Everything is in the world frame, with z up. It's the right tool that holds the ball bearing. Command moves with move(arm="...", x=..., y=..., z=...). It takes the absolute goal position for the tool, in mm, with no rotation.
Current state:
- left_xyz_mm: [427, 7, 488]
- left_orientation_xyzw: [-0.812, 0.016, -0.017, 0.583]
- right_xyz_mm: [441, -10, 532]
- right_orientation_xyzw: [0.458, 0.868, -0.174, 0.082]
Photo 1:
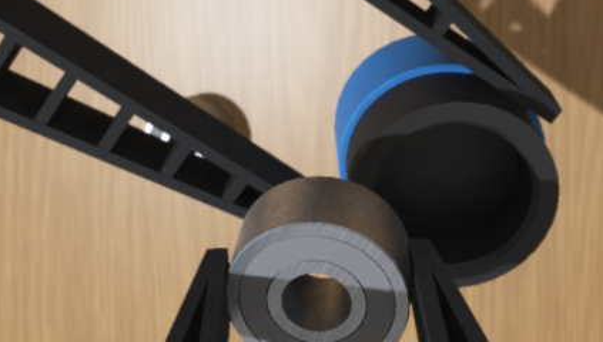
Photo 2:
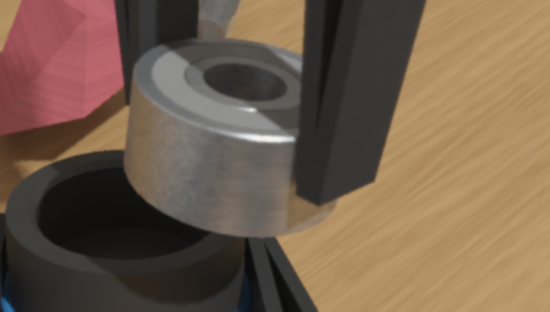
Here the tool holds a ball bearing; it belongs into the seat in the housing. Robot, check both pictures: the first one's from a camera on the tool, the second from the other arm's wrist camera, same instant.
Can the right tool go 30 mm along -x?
move(arm="right", x=411, y=-10, z=532)
